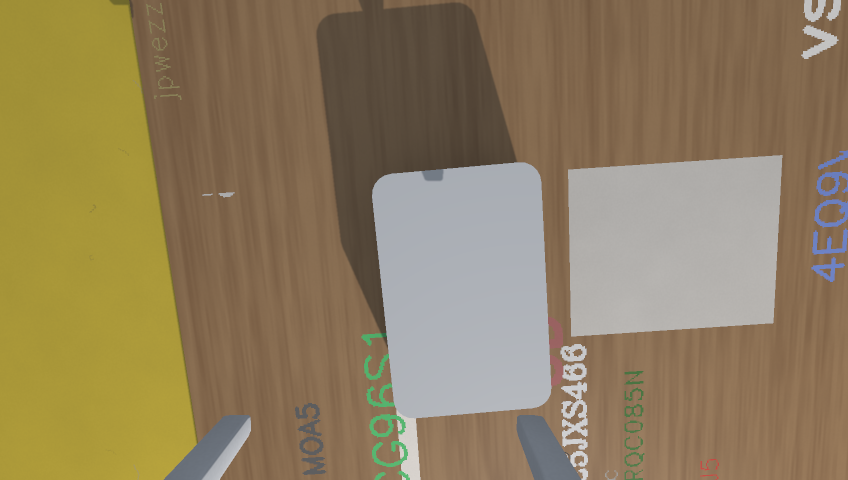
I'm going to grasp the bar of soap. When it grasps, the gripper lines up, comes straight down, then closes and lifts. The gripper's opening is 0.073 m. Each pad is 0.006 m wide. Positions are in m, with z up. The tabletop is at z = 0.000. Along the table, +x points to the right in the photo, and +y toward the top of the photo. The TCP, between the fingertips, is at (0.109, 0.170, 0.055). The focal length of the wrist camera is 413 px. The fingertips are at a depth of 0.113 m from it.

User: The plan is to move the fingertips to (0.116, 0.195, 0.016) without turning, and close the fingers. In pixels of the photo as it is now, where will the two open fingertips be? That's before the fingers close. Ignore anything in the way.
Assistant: (311, 295) and (514, 295)

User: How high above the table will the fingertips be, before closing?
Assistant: 0.016 m

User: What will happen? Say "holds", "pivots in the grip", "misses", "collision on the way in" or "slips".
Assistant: collision on the way in

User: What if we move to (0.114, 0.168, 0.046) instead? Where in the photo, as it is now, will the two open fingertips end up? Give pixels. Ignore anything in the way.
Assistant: (280, 411) and (527, 412)
